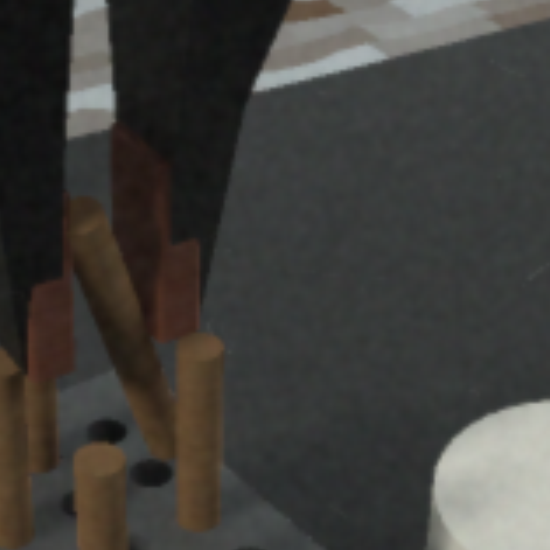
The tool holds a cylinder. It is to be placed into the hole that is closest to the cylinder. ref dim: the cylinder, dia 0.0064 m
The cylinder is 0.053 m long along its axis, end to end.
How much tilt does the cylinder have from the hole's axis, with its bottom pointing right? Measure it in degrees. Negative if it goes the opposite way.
12

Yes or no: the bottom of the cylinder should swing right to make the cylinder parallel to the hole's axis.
no

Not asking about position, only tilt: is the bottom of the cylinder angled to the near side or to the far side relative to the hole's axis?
far side

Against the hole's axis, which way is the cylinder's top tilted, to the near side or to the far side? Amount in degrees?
near side, 17 deg

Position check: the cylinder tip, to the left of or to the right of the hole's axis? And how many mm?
right, 2.6 mm

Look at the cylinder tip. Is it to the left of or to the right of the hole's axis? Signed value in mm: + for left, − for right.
-2.6
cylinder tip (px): (168, 441)
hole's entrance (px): (150, 473)
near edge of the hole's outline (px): (150, 487)
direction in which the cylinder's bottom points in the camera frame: [0.16, 0.73, 0.66]
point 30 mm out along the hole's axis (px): (149, 311)
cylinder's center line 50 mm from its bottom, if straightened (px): (167, 149)
